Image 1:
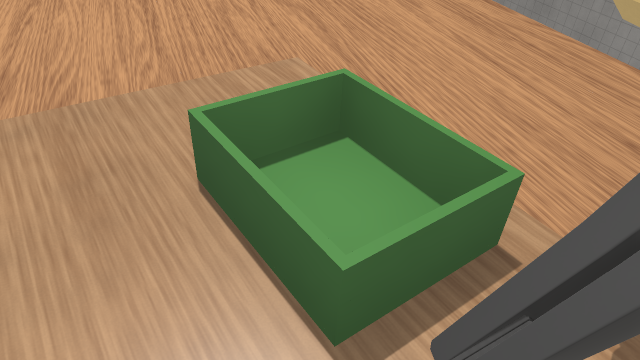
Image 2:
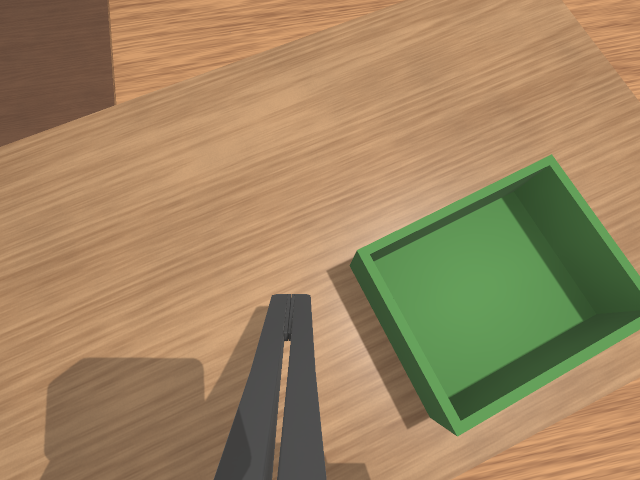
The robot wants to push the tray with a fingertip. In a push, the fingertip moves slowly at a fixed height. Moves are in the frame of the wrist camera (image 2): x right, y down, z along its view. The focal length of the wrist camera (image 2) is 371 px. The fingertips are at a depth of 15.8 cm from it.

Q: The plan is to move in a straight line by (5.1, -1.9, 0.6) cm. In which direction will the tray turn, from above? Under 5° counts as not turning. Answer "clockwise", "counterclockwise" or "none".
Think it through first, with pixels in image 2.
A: The push goes from (291, 297) to (406, 253).
In image 2, it goes mostly right.
The center of mass is at (485, 288). Projected to the push's height, it's at (499, 284).
The push's line passes above the center of mass.
Pushing right, above the center of mass, turns it clockwise.
Answer: clockwise

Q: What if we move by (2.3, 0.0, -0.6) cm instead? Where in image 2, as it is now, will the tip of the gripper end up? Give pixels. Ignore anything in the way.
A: (346, 299)
